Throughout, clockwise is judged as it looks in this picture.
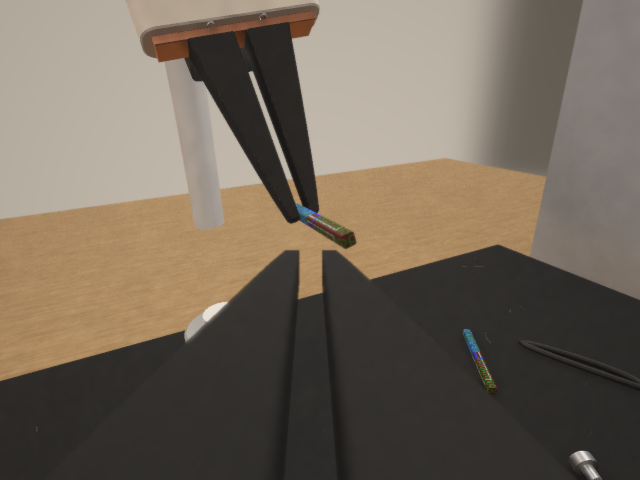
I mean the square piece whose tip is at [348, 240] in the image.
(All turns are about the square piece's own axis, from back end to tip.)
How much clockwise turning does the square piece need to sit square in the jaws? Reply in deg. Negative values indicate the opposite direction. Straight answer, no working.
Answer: 6
